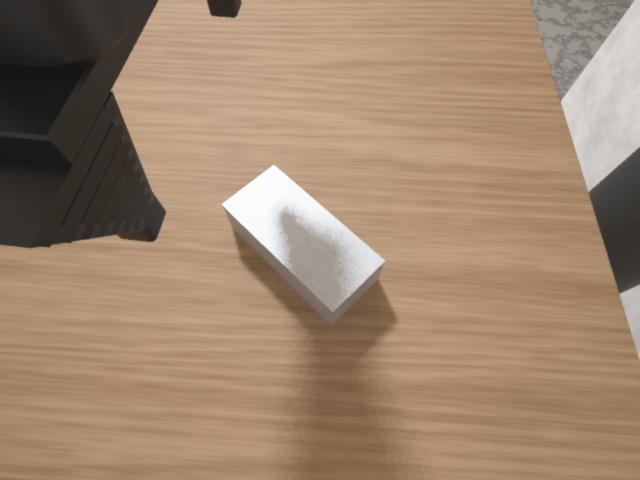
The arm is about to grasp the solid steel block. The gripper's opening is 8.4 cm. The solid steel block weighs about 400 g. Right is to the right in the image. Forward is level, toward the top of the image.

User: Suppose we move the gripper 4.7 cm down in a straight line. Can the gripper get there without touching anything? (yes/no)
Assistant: yes
